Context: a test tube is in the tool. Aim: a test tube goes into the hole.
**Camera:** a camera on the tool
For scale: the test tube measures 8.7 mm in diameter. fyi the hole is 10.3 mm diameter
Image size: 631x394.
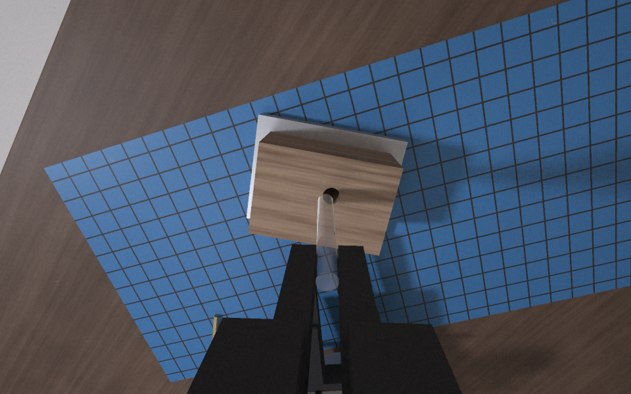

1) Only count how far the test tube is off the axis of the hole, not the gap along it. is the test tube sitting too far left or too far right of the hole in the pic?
too far left
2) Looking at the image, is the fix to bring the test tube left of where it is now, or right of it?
The fix is to bring it right.
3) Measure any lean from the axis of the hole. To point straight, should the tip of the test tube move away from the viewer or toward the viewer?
away
